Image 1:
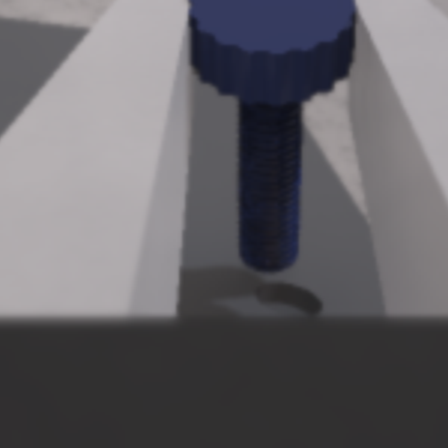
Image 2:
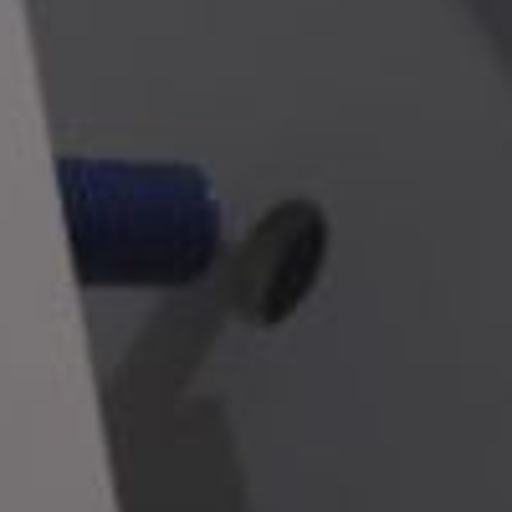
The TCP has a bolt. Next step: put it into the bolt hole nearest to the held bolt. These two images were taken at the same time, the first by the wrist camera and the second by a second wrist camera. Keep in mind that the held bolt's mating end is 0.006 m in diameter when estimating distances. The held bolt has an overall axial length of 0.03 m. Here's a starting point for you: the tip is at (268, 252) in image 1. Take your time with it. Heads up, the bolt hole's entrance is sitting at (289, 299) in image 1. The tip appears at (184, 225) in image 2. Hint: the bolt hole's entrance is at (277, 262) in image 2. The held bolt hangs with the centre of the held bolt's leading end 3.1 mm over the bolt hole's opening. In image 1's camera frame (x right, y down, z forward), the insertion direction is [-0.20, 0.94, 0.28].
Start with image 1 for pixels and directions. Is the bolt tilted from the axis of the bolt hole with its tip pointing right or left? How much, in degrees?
Right, 8°
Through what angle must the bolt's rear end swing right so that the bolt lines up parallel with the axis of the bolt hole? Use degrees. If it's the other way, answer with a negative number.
8
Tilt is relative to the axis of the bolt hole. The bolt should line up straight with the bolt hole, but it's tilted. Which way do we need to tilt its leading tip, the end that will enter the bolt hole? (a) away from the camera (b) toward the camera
b
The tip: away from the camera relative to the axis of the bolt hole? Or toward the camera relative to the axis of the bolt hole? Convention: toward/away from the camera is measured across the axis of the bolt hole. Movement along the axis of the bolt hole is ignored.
Away
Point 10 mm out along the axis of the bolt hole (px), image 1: (311, 204)
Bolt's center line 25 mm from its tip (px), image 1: (271, 44)
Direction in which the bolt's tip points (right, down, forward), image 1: [0.00, 0.80, 0.59]
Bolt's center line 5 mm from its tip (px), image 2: (100, 222)
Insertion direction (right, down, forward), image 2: [0.75, 0.48, 0.46]
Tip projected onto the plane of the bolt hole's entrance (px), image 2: (232, 252)
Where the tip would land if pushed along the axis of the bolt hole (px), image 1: (261, 281)
